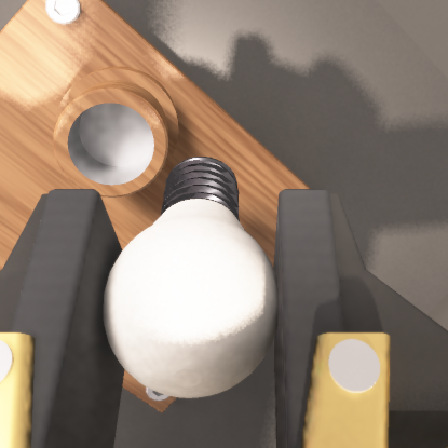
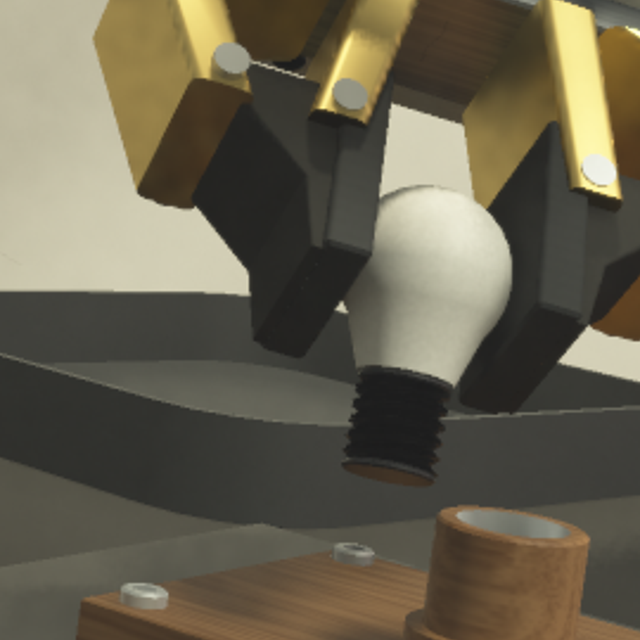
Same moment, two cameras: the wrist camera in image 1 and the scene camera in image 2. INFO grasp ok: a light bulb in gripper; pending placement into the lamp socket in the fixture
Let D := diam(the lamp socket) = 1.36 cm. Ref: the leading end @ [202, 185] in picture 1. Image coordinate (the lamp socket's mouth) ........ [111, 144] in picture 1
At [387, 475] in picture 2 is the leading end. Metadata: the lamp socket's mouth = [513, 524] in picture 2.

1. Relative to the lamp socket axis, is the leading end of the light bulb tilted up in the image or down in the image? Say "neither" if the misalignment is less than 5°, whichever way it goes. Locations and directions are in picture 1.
up
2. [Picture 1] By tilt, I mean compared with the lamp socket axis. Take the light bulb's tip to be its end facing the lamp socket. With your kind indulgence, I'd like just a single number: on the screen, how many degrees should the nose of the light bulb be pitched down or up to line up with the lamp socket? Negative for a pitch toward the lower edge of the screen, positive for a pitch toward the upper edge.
-17.7°
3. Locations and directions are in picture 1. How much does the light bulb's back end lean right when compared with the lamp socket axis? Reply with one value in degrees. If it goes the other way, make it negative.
-6.7
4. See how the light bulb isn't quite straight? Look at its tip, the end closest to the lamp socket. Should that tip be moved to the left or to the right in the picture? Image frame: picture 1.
Left
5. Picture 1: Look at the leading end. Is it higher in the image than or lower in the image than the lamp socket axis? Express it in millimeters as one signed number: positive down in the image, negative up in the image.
+6.7
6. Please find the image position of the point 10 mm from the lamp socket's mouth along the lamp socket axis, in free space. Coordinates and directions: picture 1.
[104, 159]
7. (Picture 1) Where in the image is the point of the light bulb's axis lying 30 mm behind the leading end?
[191, 332]
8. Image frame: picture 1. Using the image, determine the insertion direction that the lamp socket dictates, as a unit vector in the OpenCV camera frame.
[-0.16, -0.24, 0.96]
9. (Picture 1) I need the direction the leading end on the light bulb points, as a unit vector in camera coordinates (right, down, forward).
[-0.04, -0.52, 0.85]
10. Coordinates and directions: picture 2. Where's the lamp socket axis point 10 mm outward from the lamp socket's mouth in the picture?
[525, 440]
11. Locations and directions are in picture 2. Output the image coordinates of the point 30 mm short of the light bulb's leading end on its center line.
[431, 237]
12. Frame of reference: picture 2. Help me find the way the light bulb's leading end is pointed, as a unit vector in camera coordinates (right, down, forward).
[-0.19, 0.93, -0.30]
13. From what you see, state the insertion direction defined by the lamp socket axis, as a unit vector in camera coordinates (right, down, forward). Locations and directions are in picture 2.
[-0.14, 0.99, 0.02]
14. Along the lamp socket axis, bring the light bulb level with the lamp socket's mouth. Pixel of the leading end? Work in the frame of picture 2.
[384, 499]
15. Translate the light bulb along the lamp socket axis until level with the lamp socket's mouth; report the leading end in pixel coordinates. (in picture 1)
[201, 180]
